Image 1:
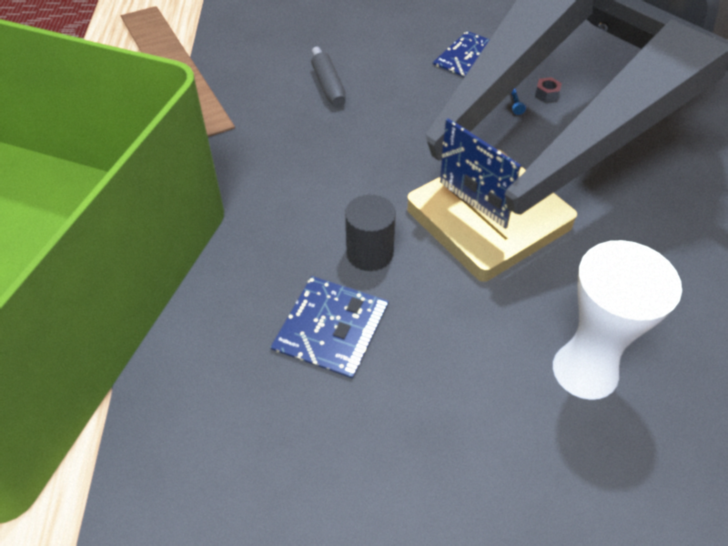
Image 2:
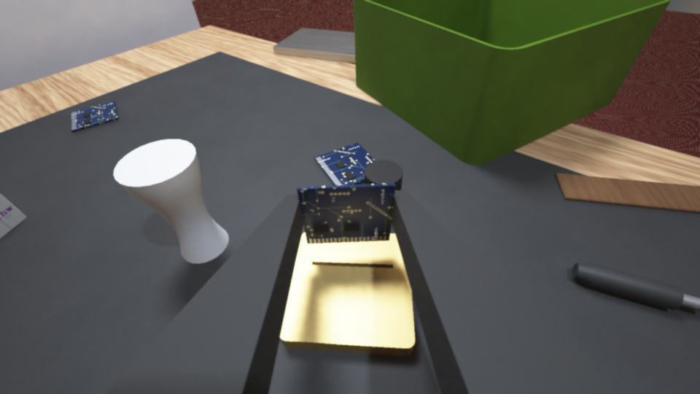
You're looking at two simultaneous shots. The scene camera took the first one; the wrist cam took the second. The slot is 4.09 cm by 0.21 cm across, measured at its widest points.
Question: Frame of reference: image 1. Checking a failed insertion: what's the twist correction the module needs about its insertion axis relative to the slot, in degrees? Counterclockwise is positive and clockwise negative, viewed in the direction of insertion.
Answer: -6°

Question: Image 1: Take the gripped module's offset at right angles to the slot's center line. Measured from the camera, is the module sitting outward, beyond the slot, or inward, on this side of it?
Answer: Inward

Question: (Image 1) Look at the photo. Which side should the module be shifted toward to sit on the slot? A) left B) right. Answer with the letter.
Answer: B

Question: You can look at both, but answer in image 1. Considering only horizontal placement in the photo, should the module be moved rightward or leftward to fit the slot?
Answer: It should be moved rightward.
